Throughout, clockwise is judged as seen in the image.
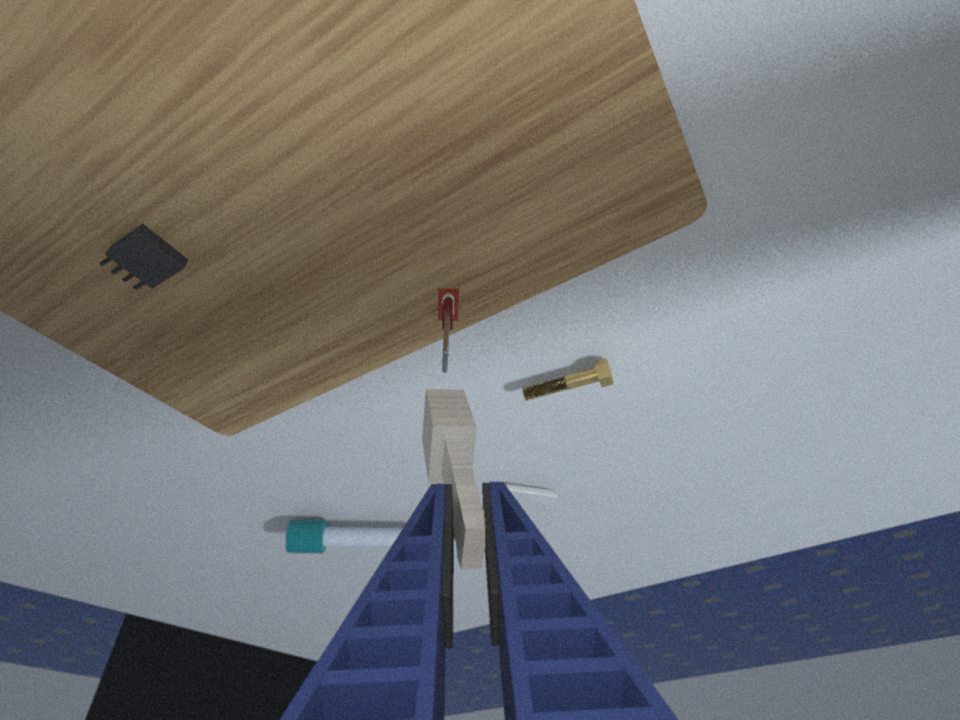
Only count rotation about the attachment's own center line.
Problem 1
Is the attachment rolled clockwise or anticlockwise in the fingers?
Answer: clockwise

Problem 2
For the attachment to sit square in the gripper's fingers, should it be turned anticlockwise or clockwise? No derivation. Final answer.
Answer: anticlockwise
